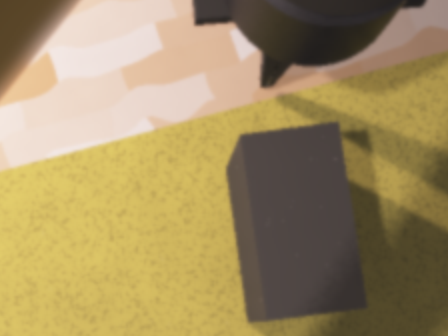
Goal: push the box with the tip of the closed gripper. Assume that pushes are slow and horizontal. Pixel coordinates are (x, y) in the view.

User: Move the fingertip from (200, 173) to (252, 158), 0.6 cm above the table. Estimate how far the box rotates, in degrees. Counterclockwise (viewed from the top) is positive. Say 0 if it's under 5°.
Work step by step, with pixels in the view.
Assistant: In the view, it goes mostly right.
The center of mass is at (289, 230). Projected to the push's height, it's at (279, 238).
The push's line passes above the center of mass.
Pushing right, above the center of mass, turns it clockwise.
Answer: -24
